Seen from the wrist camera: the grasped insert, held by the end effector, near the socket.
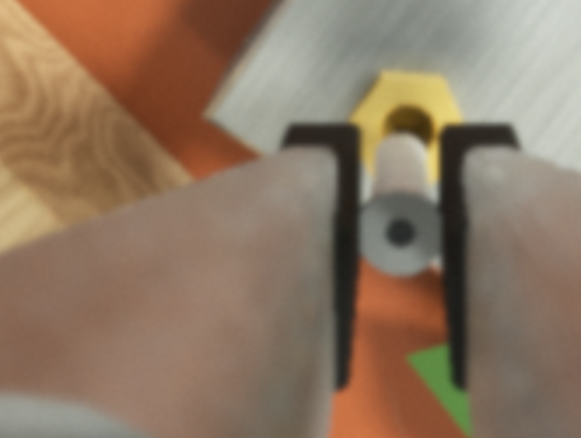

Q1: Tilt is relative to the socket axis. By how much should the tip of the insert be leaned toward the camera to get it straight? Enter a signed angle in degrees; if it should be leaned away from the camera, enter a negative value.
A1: 6°

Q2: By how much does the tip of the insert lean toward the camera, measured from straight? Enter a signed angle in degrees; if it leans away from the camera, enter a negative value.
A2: -6°

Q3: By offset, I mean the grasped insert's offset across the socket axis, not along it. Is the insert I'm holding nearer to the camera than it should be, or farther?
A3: It's farther than it should be.

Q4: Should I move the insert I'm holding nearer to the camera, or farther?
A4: I should move it nearer.

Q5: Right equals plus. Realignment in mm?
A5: 0.8 mm
